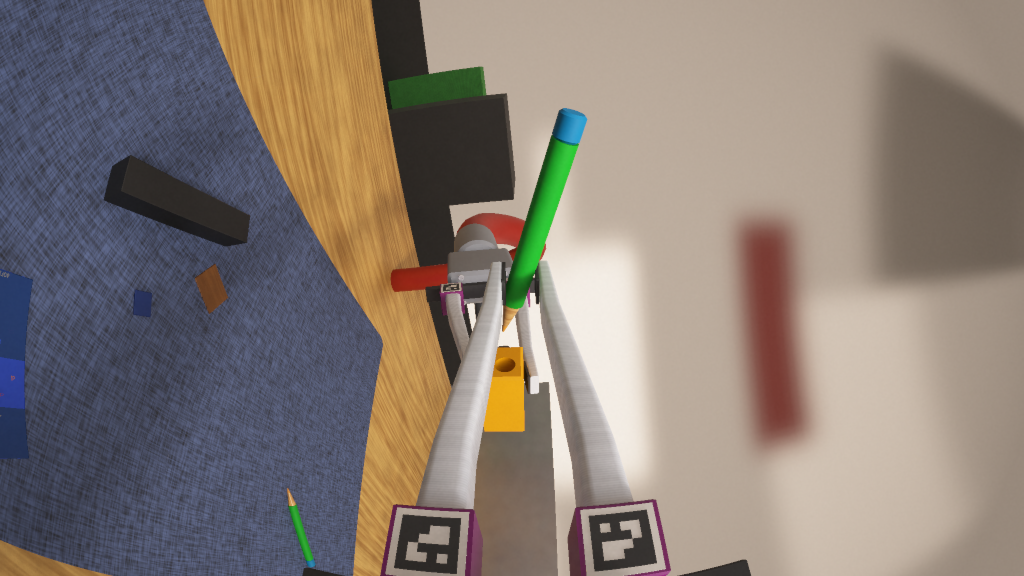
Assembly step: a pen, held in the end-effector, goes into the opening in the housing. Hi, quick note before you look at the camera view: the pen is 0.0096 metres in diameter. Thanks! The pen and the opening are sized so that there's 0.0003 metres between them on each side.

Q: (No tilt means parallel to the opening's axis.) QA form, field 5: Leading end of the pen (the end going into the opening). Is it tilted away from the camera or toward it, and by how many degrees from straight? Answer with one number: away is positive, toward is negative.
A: 7°

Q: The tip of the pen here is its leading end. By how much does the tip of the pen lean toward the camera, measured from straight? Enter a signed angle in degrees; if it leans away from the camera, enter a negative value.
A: -7°

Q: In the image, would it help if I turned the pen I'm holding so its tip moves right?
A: Yes
